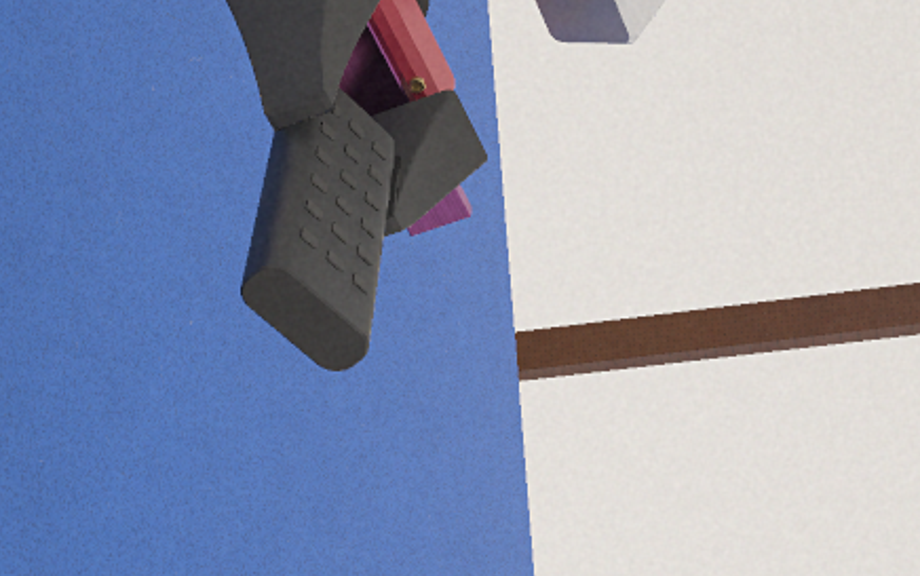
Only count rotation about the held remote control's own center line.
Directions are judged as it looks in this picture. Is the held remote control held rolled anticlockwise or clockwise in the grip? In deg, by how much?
20 degrees anticlockwise
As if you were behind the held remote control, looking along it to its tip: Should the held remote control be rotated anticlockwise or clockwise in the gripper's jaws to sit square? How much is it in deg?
20 degrees anticlockwise
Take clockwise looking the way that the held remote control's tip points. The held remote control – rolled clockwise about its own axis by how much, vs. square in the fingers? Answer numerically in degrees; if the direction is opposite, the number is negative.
20
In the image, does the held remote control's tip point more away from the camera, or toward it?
toward
